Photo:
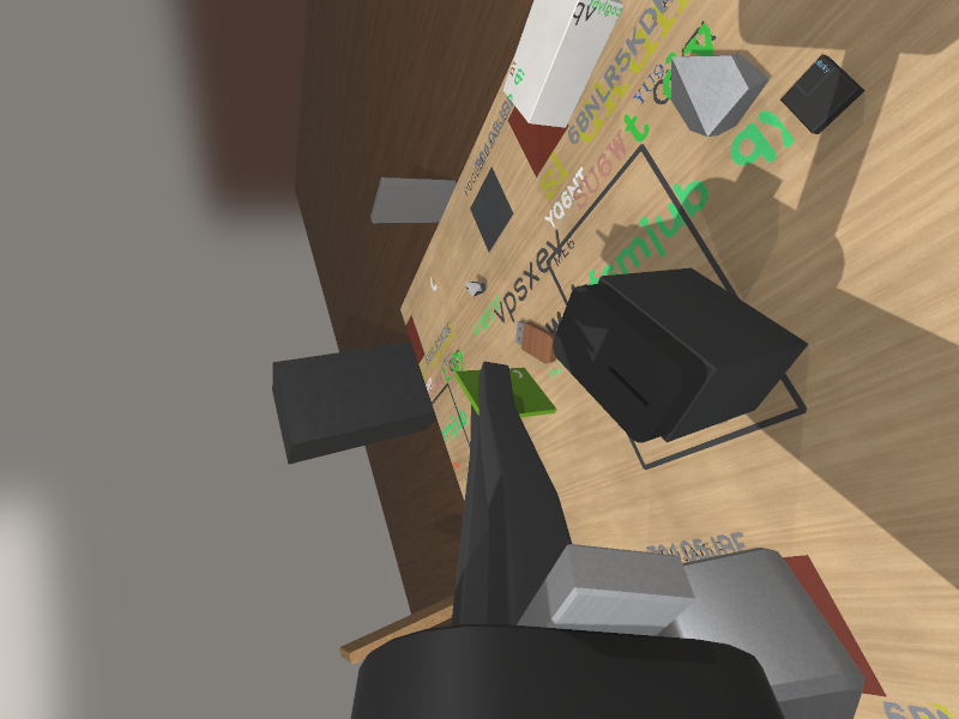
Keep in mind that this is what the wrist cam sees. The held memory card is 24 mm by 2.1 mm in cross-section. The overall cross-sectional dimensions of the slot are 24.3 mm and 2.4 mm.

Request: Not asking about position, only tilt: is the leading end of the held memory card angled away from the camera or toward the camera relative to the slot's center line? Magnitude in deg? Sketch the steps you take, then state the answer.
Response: Leading end at (539, 389)
30 mm back along its center line: (473, 395)
If it were straight, that would be at (471, 405)
The difference has a component of 2.9 px toward the camera
At about 1.3 px/mm, that's 2.9 / 1.3 = 2.2 mm
Its tail end leans asin(2.2 / 30) = 4° that way, so its leading end points away from the camera
Answer: Away, 4°
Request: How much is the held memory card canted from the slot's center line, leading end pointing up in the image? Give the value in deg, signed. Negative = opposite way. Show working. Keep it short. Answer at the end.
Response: Leading end at (539, 389)
30 mm back along its center line: (473, 395)
If it were straight, that would be at (471, 405)
The difference has a component of 9.1 px up in the image
At about 2.85 px/mm, that's 9.1 / 2.85 = 3.2 mm
Its tail end leans asin(3.2 / 30) = 6° that way, so its leading end points down in the image
Answer: -6
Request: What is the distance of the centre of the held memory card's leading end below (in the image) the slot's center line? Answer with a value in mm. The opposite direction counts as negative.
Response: -6.9
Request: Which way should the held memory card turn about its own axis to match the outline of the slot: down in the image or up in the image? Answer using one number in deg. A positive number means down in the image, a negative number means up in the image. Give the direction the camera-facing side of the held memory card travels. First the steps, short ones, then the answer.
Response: Across its leading end, its midline runs from (523, 369) to (556, 411)
Matched to the slot, that would run from (523, 369) to (556, 411)
So it's rolled about 0°
Answer: 0
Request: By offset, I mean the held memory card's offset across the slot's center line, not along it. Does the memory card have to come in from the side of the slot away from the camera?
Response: Yes
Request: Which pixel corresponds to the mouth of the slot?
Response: (627, 385)
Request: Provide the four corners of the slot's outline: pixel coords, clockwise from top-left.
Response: (609, 364), (649, 403), (646, 407), (607, 369)
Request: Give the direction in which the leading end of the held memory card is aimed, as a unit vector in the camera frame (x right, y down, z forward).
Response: [0.84, -0.03, 0.53]
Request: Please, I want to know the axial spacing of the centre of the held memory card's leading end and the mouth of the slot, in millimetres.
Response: 38.8 mm
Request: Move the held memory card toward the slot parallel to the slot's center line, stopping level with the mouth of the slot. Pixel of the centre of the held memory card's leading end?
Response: (611, 372)
